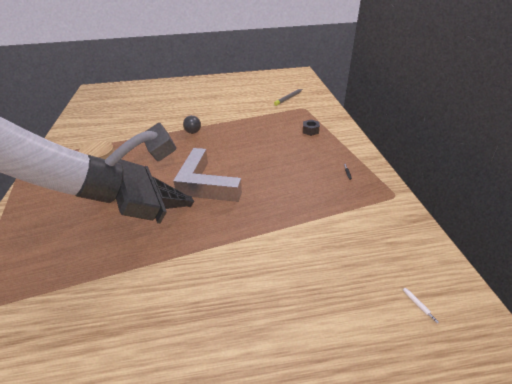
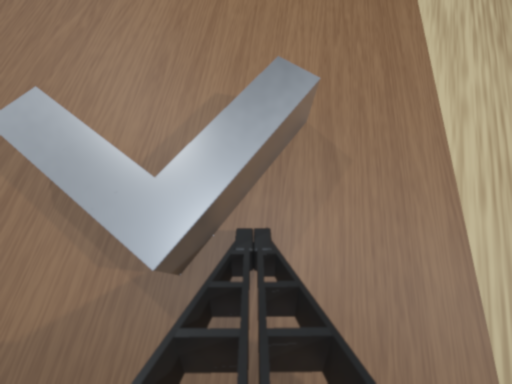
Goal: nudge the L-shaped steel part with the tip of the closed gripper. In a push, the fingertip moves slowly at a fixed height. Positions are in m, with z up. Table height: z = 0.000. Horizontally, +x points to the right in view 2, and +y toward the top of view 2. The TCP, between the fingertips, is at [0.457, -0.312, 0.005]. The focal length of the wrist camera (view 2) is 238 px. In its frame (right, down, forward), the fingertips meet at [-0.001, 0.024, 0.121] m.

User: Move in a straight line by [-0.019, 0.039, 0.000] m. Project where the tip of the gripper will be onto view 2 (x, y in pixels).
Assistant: [219, 169]

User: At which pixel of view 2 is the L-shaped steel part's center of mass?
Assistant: [173, 163]

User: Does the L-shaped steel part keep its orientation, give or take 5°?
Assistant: No.

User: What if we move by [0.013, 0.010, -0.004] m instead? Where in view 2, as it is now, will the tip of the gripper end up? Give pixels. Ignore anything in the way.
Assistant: [277, 221]

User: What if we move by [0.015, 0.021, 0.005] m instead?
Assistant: [281, 196]
